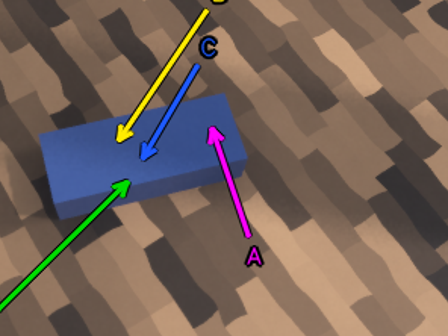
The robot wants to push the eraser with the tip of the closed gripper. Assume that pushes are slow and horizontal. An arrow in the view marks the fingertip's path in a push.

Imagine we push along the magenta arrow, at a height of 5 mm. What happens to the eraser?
It slides, and turns counterclockwise by about 35° (seen from above).
